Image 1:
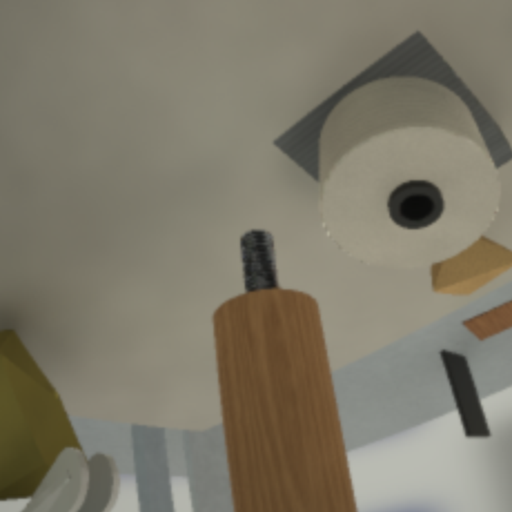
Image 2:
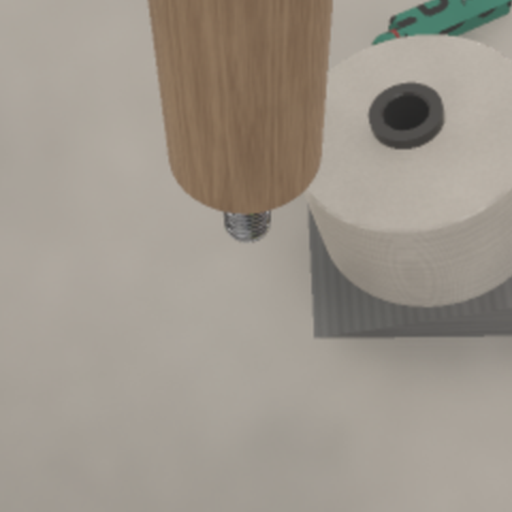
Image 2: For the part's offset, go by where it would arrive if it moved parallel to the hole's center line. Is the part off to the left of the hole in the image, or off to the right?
It's off to the left.
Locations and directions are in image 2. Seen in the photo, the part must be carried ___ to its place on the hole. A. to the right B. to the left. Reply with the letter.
A
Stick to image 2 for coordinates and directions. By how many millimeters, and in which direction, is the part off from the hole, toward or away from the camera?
22 mm toward the camera
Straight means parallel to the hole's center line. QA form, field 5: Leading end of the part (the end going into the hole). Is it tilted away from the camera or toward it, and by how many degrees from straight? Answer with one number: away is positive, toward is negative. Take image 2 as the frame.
5.1°
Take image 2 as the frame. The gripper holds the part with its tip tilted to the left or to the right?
The tip is tilted to the left.
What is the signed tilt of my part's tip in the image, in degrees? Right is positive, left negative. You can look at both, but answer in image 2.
-14.7°
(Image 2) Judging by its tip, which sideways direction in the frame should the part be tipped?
Right
